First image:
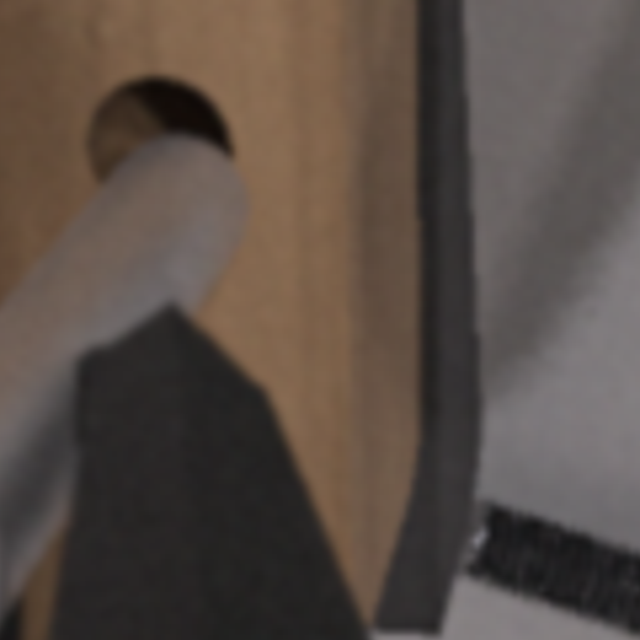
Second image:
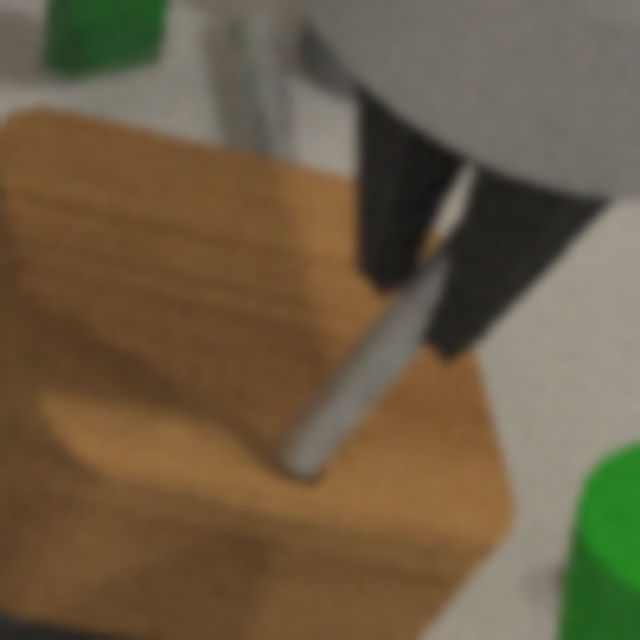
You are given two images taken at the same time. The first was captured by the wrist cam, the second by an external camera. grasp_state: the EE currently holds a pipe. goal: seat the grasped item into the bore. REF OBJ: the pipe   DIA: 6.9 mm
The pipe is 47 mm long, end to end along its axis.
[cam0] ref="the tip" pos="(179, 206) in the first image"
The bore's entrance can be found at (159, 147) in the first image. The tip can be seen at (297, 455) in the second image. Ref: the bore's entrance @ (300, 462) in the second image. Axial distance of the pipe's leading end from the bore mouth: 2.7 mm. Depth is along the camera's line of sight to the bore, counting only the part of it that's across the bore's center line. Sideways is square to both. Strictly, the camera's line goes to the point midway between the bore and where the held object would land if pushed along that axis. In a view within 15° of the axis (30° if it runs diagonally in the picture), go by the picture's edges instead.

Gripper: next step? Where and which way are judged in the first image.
Swing the pipe's tail end 2 deg down in the image, pivoting on its tip. Shift the pipe 1.5 mm left and 2.0 mm up in the image. Then push it straight in.
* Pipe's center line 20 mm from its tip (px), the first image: (86, 331)
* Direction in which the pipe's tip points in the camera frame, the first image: [0.23, -0.24, 0.94]
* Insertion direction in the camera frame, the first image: [0.22, -0.28, 0.93]
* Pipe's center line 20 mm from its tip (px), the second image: (377, 359)
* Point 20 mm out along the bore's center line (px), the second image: (373, 367)
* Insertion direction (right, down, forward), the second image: [-0.38, 0.65, 0.66]
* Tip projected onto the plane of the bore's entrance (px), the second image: (287, 468)
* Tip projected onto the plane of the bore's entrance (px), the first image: (189, 189)
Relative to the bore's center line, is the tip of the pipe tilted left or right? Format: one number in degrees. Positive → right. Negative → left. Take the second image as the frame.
-2
